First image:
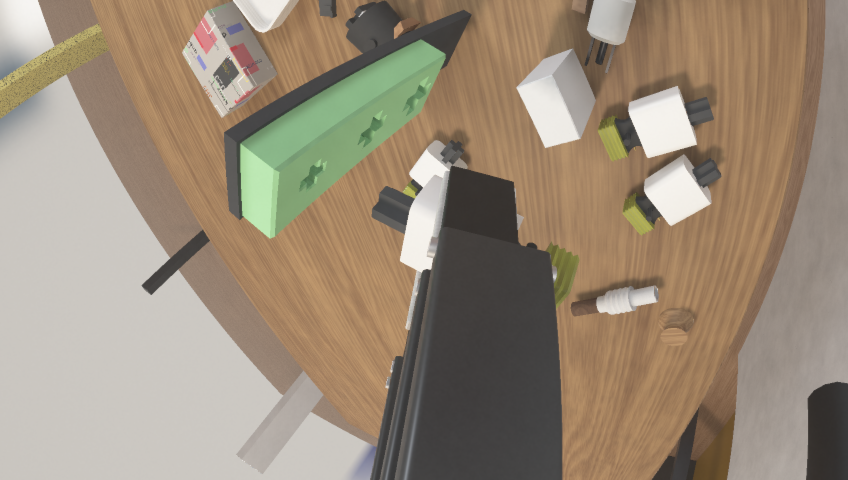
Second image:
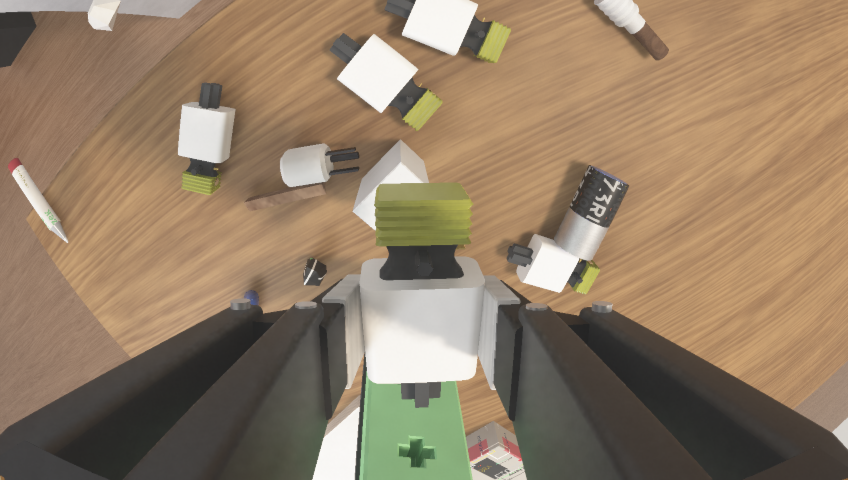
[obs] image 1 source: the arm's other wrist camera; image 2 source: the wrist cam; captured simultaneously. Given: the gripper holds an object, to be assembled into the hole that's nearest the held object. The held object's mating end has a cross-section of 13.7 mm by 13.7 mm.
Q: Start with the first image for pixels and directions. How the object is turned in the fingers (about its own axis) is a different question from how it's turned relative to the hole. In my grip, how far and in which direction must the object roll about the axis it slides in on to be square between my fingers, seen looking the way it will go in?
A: 4° clockwise
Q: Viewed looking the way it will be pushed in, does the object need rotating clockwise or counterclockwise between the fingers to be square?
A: clockwise
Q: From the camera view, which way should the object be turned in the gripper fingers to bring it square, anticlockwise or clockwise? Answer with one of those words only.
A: clockwise
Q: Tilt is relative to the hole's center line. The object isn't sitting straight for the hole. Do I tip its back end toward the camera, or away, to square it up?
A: Away
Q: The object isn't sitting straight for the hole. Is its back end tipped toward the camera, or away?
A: Toward
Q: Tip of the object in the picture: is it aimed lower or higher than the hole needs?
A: lower
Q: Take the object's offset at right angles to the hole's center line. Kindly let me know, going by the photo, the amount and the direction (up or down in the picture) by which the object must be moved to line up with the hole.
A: Down, 7.4 mm
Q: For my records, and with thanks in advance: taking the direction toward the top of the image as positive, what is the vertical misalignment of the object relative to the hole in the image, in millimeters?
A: +7.4 mm
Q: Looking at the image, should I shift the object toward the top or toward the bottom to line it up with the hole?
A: Shift it toward the bottom of the image.
